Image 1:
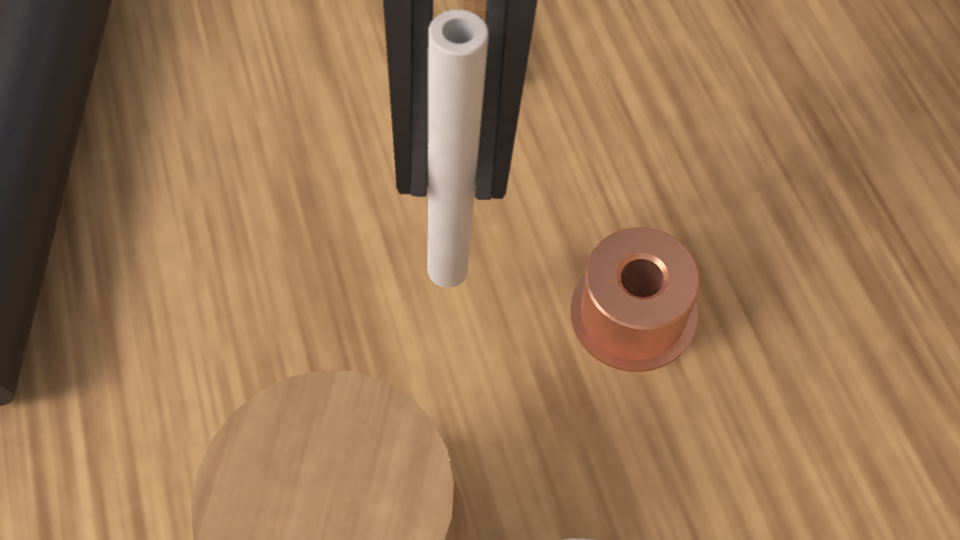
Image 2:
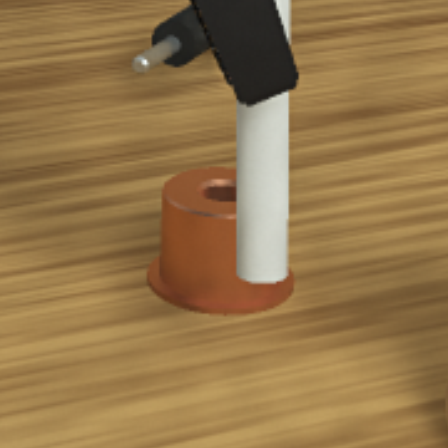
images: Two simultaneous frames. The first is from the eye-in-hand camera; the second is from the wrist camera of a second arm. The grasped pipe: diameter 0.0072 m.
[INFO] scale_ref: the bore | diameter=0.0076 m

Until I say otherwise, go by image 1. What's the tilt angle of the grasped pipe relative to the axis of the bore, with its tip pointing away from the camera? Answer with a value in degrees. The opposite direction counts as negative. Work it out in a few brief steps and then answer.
If it were straight, the grasped pipe would be seen about 26° from end-on
It's seen about 28° from end-on
Its top leans 28 - 26 = 2° away from the camera, so its tip points toward the camera
Answer: -2

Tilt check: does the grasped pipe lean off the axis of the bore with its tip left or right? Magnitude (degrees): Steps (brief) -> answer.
Tip at [447, 269]
50 mm back along its center line: [455, 92]
If it were straight, that would be at [420, 101]
The difference has a component of 34.3 px right
At about 7.6 px/mm, that's 34.3 / 7.6 = 4.5 mm
Its top leans asin(4.5 / 50) = 5° that way, so its tip points left
Answer: 5° left
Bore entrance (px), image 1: [642, 276]
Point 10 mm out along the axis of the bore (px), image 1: [649, 250]
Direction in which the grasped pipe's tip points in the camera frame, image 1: [-0.05, 0.47, 0.88]
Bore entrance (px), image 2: [224, 190]
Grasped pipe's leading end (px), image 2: [262, 273]
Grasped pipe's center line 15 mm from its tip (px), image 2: [262, 173]
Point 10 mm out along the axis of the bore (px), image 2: [227, 132]
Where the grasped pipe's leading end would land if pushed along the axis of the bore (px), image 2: [261, 287]
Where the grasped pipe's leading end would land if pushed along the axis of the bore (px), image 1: [448, 274]
